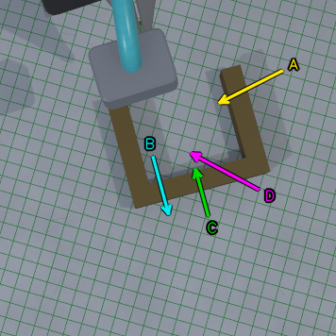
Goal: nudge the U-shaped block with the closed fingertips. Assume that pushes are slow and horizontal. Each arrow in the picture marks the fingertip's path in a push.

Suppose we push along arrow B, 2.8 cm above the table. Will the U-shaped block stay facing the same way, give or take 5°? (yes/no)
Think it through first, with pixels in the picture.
The push goes from (153, 156) to (168, 213).
In the picture, it goes mostly down.
The center of mass is at (191, 151).
The push's line passes left of the center of mass.
Pushing down, left of the center of mass, turns it counterclockwise.
Answer: no
